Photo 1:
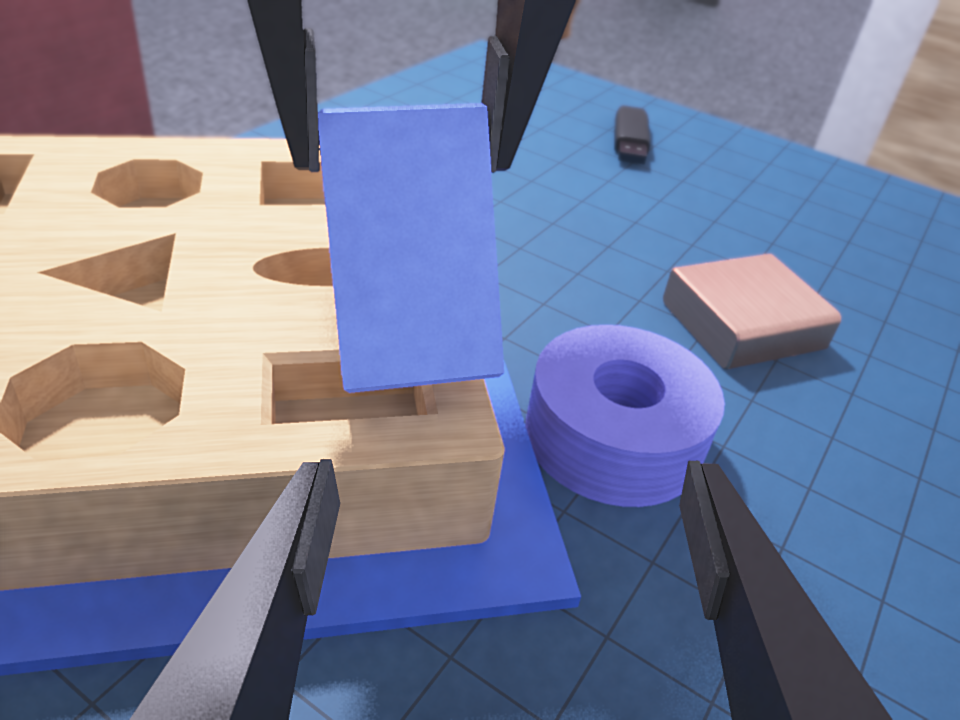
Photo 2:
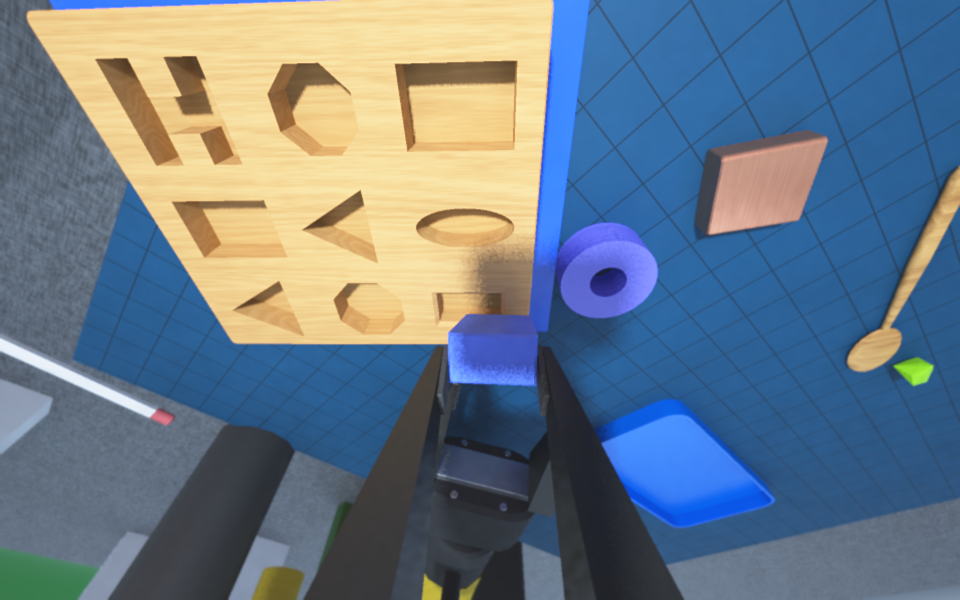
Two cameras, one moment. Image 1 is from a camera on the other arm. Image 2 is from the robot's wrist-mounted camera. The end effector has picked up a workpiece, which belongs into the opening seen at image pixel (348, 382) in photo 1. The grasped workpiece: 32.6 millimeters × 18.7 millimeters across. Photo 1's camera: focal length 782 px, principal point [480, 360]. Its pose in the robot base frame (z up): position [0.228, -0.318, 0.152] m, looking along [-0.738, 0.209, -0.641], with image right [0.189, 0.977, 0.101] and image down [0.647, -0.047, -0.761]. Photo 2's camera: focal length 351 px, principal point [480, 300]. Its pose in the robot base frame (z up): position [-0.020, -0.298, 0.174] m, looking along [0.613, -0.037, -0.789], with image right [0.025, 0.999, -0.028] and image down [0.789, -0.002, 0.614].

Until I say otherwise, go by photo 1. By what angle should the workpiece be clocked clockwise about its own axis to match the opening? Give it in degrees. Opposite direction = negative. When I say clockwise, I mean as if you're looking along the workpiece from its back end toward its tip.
0
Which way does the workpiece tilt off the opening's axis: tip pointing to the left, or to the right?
right
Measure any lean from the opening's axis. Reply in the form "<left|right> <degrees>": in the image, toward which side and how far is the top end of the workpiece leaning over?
left 7
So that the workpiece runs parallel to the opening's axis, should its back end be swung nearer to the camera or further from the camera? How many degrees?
32 degrees nearer
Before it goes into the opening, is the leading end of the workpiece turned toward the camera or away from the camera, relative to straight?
toward
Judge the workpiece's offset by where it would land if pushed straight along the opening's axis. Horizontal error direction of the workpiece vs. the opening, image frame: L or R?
R
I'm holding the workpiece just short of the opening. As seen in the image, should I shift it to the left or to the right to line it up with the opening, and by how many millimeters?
To the left, 15.7 mm
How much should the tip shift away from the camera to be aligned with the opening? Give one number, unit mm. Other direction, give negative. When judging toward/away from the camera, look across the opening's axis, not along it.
6.7
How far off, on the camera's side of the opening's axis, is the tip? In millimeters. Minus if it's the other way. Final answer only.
6.7
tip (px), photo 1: [420, 378]
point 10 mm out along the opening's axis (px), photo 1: [347, 348]
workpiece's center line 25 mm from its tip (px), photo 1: [410, 260]
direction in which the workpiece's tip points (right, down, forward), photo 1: [0.07, 0.99, 0.15]
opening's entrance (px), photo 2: [469, 310]
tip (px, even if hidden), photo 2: [497, 332]
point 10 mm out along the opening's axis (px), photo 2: [468, 323]
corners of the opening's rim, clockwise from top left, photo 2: [435, 295], [501, 295], [501, 324], [439, 324]
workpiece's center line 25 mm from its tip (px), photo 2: [495, 342]
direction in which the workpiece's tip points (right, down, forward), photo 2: [0.09, -0.09, 0.99]
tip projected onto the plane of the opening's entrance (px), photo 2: [497, 322]
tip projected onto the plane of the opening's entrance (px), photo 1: [418, 404]
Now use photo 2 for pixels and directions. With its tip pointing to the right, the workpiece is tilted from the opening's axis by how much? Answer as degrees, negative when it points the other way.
4
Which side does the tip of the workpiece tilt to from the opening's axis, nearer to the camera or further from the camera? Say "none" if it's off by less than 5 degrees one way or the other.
further
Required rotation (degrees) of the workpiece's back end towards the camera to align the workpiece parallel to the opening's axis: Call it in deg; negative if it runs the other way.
-33
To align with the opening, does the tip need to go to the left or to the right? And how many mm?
15.1 mm left
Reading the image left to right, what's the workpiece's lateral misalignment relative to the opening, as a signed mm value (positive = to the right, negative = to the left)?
+15.1 mm
